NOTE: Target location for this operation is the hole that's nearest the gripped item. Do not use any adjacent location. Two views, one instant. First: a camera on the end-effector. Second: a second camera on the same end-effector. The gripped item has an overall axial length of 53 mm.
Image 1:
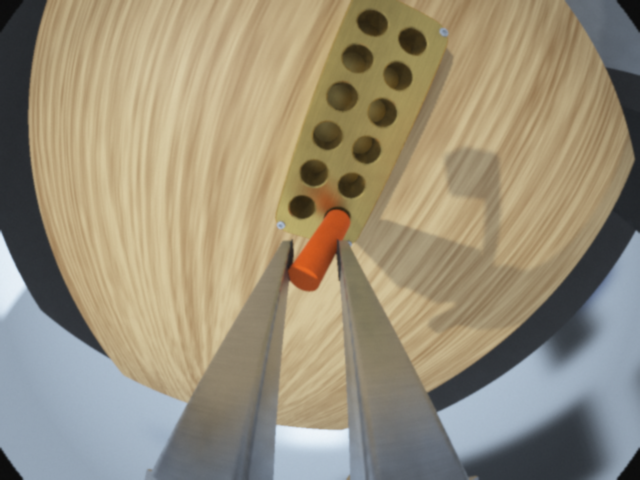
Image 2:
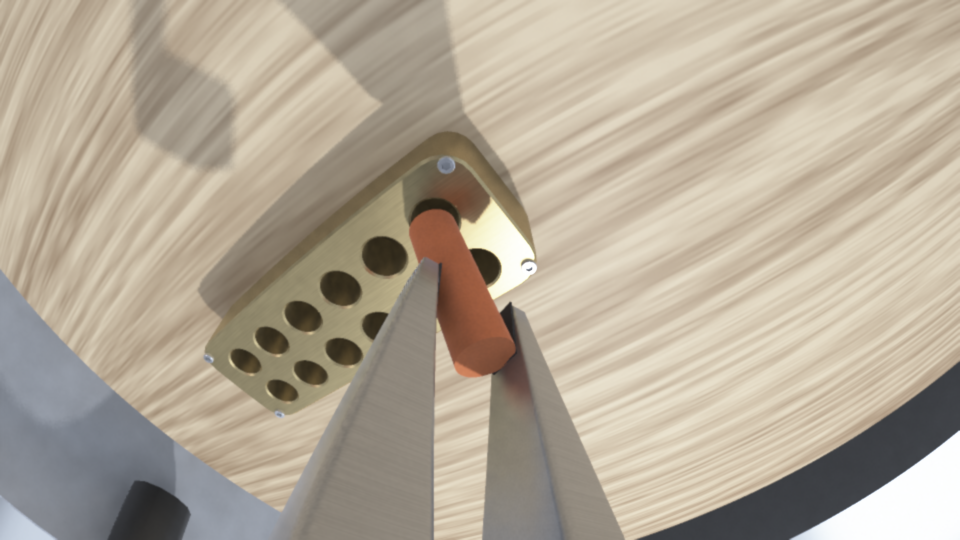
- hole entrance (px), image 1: (337, 218)
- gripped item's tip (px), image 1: (338, 221)
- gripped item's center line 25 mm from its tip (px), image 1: (324, 244)
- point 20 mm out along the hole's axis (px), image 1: (339, 236)
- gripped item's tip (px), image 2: (432, 229)
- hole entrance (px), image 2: (434, 221)
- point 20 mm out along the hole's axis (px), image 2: (429, 252)
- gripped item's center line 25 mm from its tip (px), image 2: (453, 280)
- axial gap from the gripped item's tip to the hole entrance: 4.2 mm
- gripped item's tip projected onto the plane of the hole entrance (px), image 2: (433, 223)
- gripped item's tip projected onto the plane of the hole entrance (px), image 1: (337, 217)
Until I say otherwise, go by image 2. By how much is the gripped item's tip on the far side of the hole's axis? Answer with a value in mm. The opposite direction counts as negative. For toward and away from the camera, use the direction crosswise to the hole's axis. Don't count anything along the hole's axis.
0.8
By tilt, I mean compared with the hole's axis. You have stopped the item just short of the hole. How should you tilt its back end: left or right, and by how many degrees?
Left, 20°
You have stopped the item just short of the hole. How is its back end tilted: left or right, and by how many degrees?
Right, 20°
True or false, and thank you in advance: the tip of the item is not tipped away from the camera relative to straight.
True
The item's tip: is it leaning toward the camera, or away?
toward
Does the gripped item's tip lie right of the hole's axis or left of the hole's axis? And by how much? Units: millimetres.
0.3 mm left
